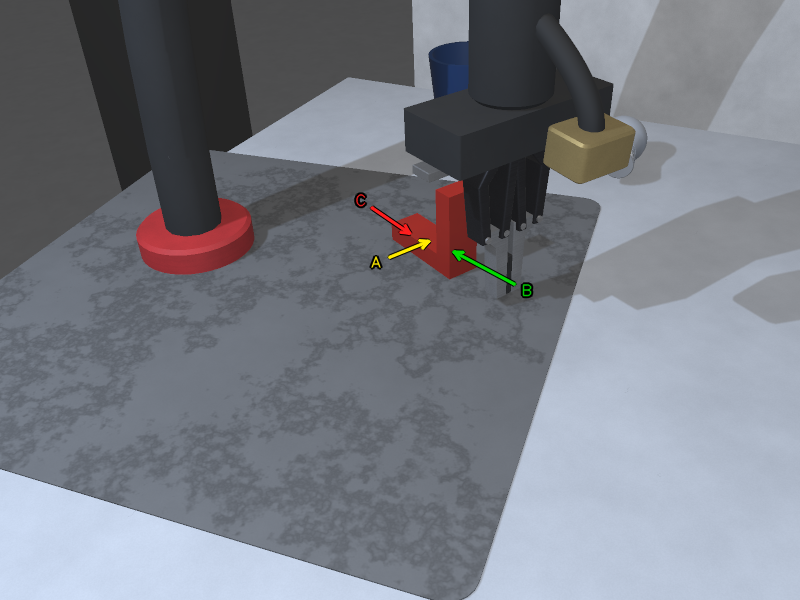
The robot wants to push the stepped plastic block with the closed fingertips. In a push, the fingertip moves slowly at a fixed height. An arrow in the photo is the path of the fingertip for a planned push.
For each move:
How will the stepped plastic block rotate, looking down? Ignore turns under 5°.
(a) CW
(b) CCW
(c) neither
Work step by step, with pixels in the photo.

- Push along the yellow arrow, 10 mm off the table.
Center of mass: [442, 235]
Path: [389, 257] to [428, 241]
Looking along the push, its line passes 15 mm left of the center of mass.
Pushing on the left turns it clockwise.
Answer: a
